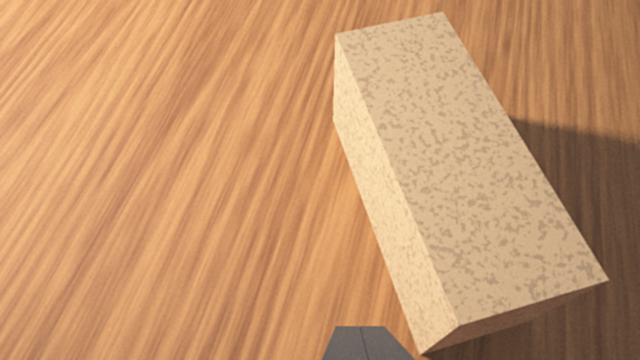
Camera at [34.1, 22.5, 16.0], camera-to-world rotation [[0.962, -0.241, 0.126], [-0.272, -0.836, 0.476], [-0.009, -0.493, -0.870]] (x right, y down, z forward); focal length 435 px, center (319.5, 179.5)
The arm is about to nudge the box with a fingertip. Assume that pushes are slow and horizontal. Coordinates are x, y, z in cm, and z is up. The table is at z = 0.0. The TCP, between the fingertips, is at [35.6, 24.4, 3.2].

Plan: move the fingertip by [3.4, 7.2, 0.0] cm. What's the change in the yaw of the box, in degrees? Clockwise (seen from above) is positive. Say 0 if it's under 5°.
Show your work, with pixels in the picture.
The push goes from [359, 334] to [384, 112].
In the picture, it goes mostly up.
The center of mass is at [431, 177]. Projected to the push's height, it's at [435, 167].
The push's line passes left of the center of mass.
Pushing up, left of the center of mass, turns it clockwise.
Answer: 7
